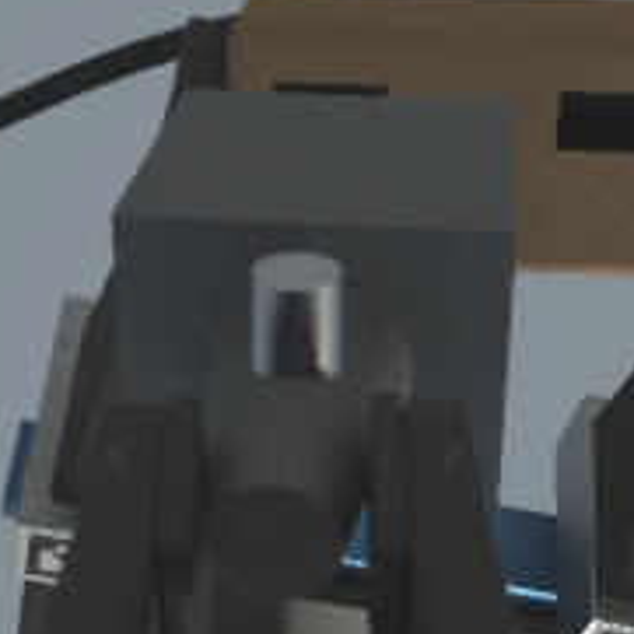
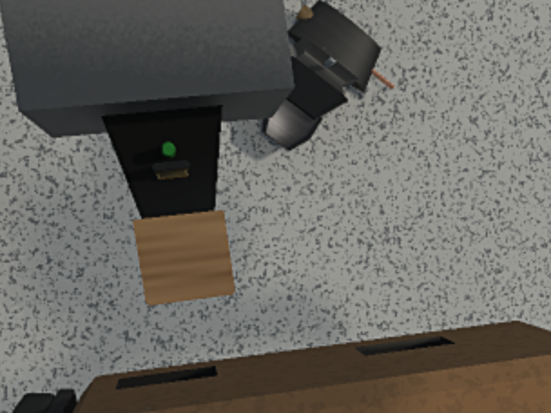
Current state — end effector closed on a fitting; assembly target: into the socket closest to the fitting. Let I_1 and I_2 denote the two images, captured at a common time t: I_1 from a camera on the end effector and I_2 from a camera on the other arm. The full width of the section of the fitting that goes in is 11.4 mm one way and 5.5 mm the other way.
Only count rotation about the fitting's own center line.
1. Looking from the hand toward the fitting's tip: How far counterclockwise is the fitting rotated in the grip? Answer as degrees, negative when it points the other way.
-0.7
